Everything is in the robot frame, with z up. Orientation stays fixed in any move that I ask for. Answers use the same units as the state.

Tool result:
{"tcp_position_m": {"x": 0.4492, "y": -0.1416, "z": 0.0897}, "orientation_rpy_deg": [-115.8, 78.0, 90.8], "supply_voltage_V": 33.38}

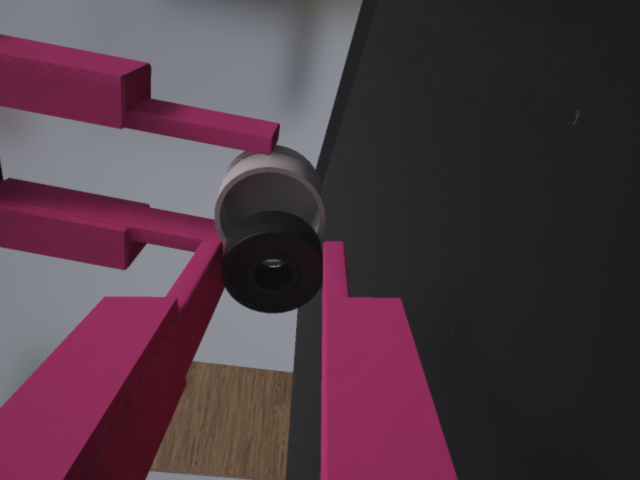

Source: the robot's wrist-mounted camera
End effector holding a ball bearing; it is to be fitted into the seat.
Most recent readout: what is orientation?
[-115.8, 78.0, 90.8]

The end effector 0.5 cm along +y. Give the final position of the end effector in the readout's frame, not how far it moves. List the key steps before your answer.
Now at {"x": 0.4492, "y": -0.1416, "z": 0.0897}
Move by {"x": 0.0000, "y": 0.0050, "z": 0.0000}
x: 0.4492 + 0.0000 = 0.4492
y: -0.1416 + 0.0050 = -0.1366
z: 0.0897 + 0.0000 = 0.0897
So: {"x": 0.4492, "y": -0.1366, "z": 0.0897}
